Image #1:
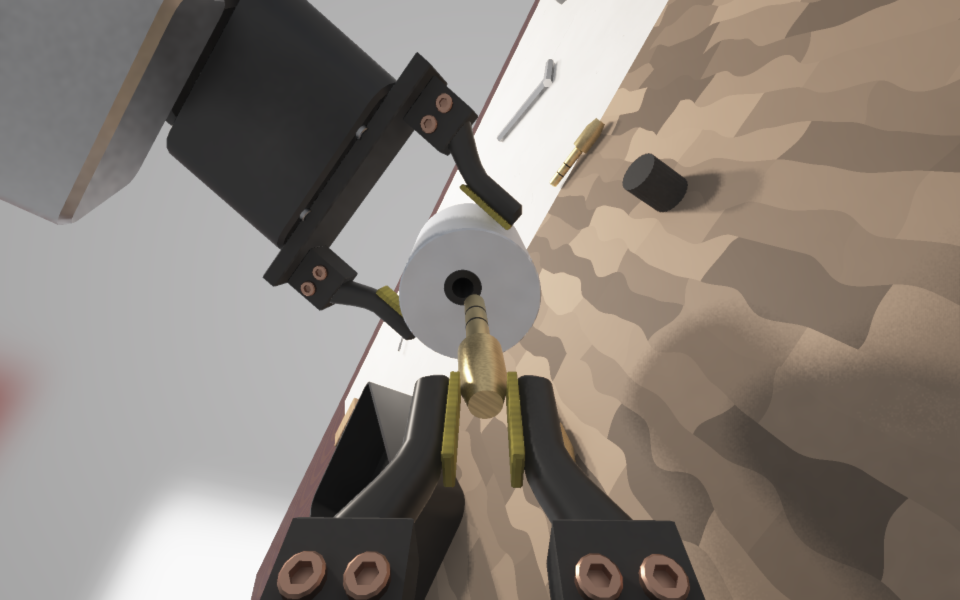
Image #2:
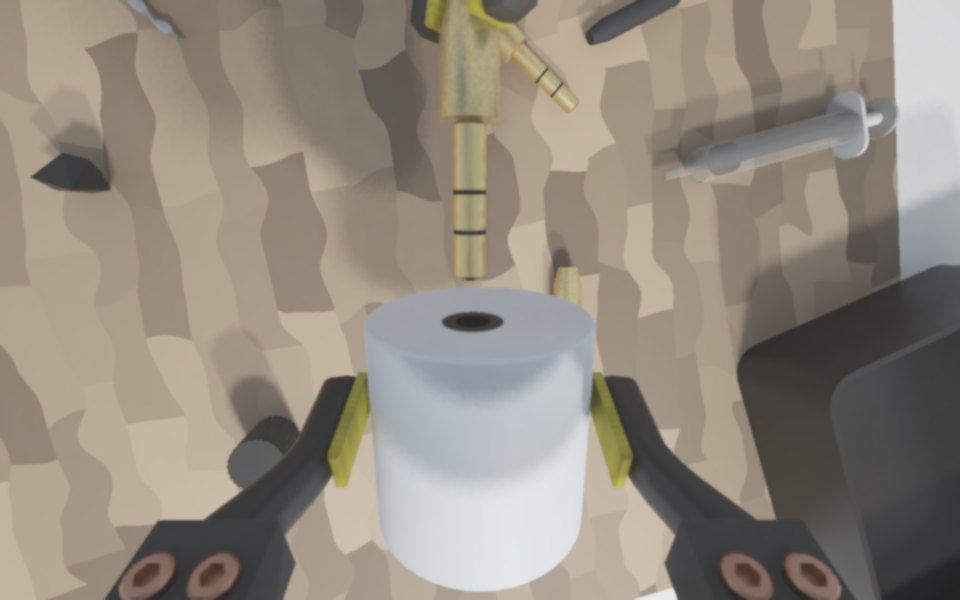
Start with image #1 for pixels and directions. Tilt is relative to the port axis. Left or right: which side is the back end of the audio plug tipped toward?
Right
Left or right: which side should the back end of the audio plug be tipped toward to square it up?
Left
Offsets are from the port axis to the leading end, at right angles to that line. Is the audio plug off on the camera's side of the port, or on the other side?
the other side
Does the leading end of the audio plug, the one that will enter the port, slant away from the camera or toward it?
toward
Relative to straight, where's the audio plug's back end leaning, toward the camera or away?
It's leaning away from the camera.
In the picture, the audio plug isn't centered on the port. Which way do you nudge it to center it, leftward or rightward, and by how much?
Leftward, 4 mm
